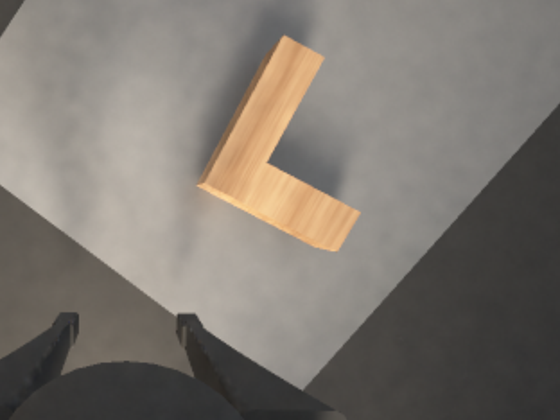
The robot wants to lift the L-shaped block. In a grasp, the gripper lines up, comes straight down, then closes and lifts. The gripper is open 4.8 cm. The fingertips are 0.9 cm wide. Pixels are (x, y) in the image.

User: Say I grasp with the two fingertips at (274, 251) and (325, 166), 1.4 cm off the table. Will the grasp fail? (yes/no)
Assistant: no
